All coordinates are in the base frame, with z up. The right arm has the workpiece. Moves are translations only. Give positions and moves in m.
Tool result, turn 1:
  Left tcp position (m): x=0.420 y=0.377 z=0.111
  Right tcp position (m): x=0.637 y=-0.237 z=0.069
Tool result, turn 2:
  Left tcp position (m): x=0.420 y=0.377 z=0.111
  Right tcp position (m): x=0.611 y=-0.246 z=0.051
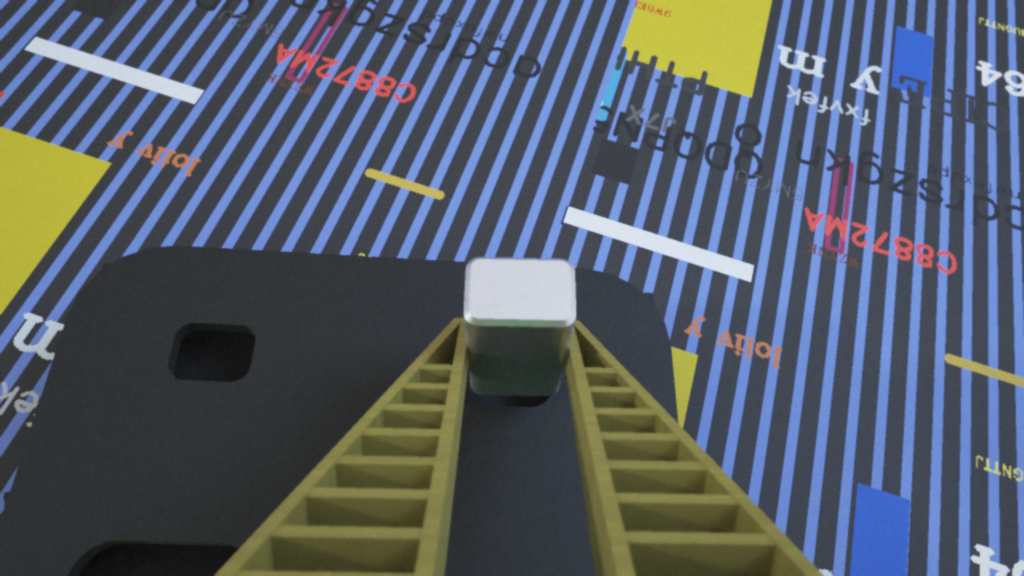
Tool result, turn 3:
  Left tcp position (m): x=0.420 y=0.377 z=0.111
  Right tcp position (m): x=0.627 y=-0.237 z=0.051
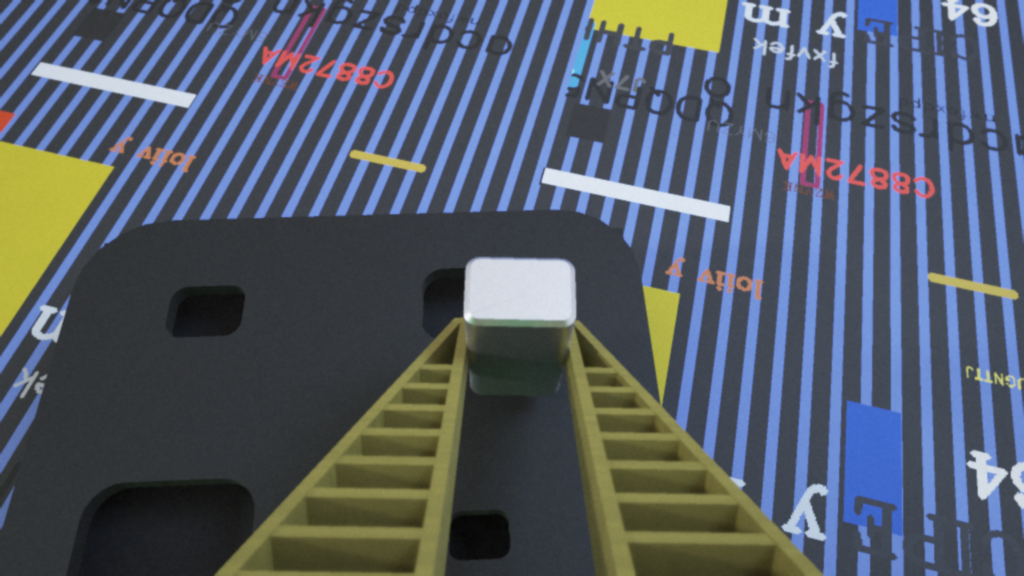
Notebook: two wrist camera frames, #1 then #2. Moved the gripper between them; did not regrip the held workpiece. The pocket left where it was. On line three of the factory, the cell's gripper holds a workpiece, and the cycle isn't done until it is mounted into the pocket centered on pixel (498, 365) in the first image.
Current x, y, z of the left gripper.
x=0.420 y=0.377 z=0.111
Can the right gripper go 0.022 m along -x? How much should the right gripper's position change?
x=-0.022 y=0.000 z=0.000
